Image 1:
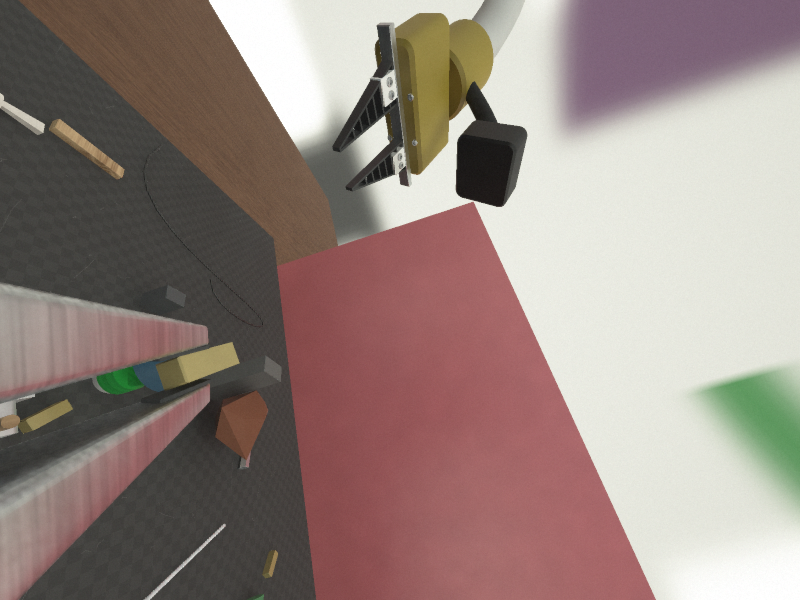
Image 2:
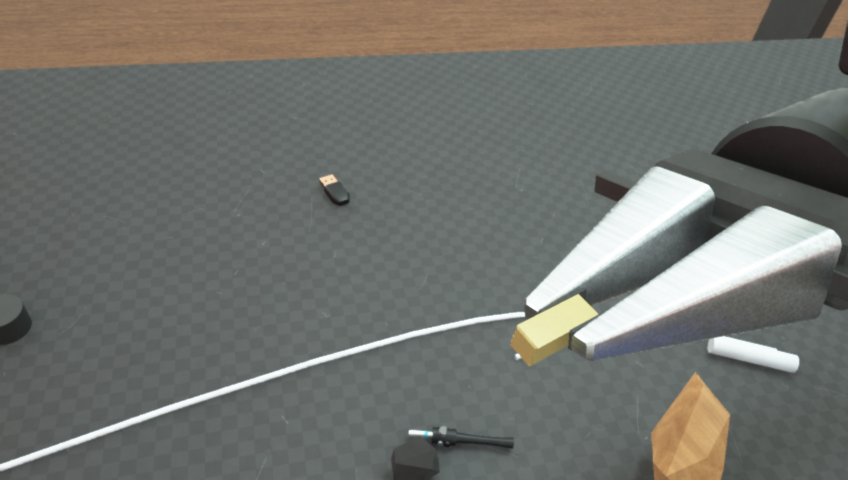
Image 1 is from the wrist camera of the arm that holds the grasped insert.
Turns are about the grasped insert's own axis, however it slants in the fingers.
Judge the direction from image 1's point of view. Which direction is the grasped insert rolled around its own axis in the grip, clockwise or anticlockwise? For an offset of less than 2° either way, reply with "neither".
anticlockwise

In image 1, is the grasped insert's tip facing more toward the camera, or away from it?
away

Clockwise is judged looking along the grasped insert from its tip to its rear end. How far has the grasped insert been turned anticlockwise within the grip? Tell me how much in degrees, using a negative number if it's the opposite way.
-18.8
